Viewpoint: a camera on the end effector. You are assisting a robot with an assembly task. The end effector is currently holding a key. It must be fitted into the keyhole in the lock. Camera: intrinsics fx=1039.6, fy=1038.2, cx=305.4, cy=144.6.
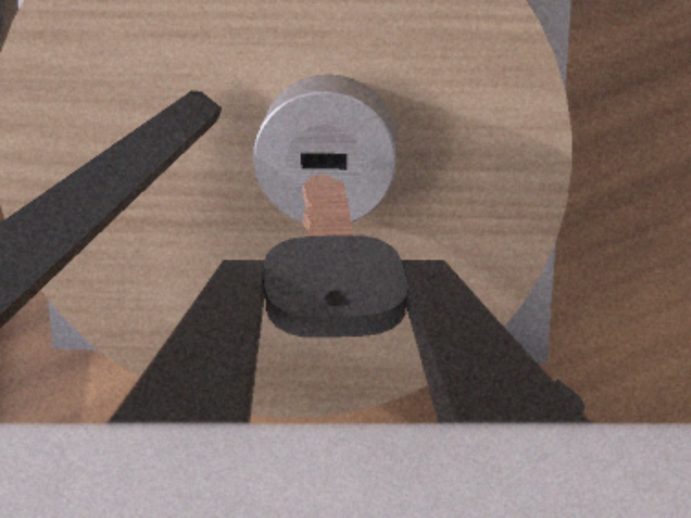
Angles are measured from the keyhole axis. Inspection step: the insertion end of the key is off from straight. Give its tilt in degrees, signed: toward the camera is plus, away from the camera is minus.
8°
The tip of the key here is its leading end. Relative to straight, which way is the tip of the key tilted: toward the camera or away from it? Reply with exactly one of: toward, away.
toward
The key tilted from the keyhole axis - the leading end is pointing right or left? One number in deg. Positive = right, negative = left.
-10
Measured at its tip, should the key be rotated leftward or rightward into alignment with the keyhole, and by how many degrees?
Rightward, 10°
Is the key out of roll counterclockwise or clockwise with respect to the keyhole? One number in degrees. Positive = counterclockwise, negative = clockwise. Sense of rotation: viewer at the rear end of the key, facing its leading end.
-1
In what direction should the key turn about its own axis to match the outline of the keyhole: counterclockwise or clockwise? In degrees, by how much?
1° counterclockwise
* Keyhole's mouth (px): (324, 161)
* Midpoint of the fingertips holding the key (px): (333, 273)
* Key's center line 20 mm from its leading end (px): (328, 245)
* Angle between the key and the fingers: 18°
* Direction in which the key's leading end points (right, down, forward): [-0.06, -0.47, 0.88]
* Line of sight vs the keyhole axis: 19°
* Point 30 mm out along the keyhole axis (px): (310, 223)
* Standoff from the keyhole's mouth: 10.7 mm
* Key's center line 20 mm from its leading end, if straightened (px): (309, 225)
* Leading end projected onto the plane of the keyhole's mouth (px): (323, 161)
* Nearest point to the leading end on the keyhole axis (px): (319, 181)
